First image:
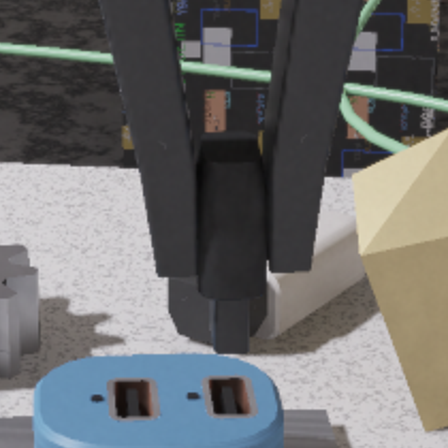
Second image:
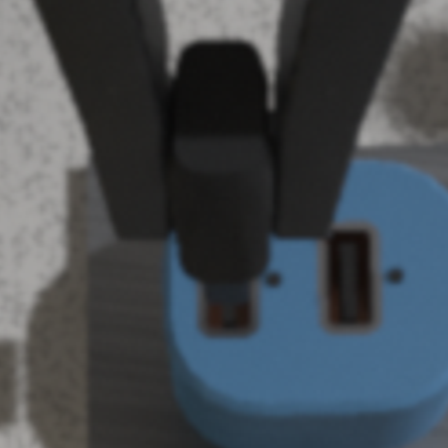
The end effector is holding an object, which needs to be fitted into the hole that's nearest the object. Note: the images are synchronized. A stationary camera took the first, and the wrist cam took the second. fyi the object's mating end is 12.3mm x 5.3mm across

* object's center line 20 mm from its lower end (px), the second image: (222, 164)
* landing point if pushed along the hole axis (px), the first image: (228, 393)
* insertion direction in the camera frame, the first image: [0.03, 0.93, 0.36]
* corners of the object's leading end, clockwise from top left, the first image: (209, 321), (243, 320), (249, 354), (214, 355)
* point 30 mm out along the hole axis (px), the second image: (221, 151)
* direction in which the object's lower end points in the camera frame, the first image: [0.03, 0.93, 0.36]
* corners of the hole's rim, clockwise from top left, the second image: (203, 234), (249, 232), (252, 329), (205, 330)
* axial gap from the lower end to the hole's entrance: 0.0095 m
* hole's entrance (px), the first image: (229, 396)
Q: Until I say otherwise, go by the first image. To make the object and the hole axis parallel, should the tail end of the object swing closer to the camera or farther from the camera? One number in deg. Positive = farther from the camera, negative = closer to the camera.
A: 0
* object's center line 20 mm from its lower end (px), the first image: (230, 216)
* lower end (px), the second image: (226, 254)
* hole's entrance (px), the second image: (227, 281)
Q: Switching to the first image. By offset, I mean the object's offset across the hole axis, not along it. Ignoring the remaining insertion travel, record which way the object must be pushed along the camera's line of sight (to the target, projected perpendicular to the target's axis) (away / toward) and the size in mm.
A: Toward, 1.1 mm
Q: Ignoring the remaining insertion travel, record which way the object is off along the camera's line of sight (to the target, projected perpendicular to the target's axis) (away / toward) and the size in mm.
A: Away, 1.1 mm
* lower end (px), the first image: (229, 337)
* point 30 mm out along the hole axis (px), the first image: (230, 215)
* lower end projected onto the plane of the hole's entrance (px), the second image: (228, 290)
